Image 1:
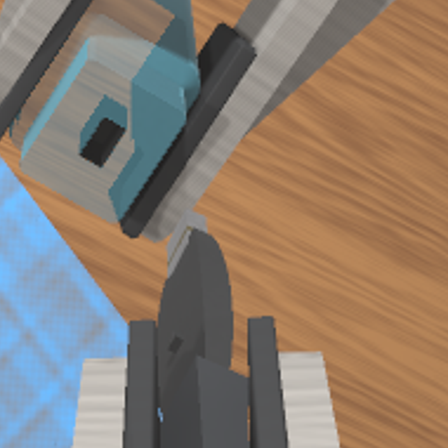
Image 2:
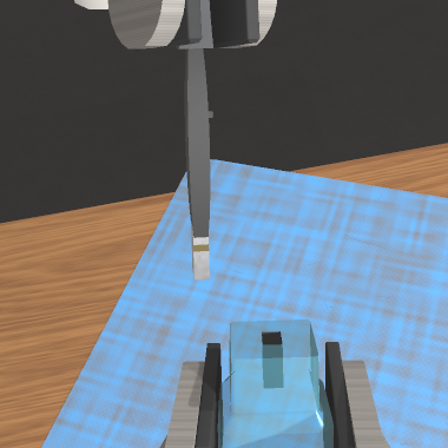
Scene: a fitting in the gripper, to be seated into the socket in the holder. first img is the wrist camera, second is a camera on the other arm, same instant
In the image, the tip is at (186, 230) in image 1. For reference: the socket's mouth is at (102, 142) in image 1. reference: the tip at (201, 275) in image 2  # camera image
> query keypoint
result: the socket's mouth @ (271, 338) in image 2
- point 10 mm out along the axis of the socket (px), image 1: (100, 191)
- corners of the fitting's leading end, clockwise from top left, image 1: (185, 206), (205, 215), (186, 253), (166, 244)
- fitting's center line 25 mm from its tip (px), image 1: (198, 397)
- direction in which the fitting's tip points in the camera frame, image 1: [-0.03, -0.20, 0.98]
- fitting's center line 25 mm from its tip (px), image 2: (194, 62)
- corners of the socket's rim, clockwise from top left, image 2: (261, 332), (280, 331), (282, 344), (262, 345)
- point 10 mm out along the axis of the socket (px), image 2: (269, 254)
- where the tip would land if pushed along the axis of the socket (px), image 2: (202, 340)
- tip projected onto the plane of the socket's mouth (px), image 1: (183, 189)

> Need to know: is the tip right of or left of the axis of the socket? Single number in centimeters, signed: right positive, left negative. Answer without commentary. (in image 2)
-0.81

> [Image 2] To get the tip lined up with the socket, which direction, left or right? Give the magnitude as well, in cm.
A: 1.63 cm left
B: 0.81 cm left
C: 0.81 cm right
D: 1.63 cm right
C

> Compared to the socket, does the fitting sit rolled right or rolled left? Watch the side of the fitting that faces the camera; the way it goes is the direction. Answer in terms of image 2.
right

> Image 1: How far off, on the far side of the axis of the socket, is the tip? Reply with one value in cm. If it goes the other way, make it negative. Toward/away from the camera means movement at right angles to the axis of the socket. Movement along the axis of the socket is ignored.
0.45

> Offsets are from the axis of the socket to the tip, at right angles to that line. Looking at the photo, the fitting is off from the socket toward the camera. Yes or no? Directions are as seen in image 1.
No

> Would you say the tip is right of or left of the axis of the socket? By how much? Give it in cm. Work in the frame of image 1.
right, 0.68 cm

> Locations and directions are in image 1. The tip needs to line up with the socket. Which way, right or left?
left
